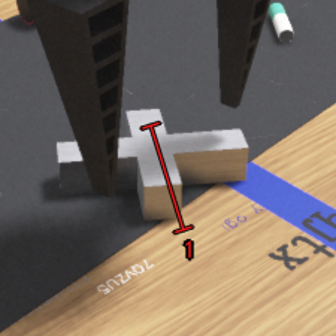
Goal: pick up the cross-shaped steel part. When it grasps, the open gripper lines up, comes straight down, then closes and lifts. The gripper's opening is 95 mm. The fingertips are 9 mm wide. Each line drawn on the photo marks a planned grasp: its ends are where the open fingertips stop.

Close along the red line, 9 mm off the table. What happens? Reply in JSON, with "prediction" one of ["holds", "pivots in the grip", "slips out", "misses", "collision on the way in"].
{"prediction": "holds"}
